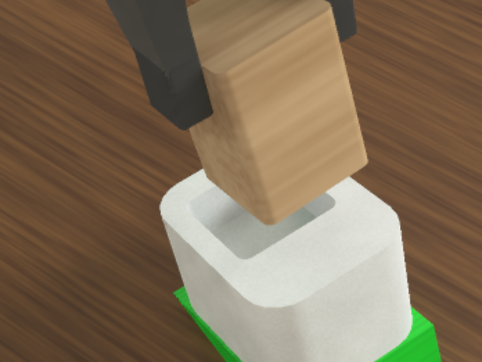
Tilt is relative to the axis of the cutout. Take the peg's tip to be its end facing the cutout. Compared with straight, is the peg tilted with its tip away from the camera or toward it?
It's tilted with its tip toward the camera.
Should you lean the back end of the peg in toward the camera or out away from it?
toward
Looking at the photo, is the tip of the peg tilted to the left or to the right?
To the right.
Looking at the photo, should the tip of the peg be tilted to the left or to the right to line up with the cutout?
To the left.
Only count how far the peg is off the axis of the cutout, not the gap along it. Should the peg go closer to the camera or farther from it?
Farther
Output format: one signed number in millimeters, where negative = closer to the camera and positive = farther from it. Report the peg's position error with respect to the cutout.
-16
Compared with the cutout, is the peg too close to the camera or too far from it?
Too close
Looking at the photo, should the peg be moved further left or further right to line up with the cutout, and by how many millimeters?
Further left, 9 mm
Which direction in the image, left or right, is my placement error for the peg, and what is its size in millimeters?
Right, 9 mm
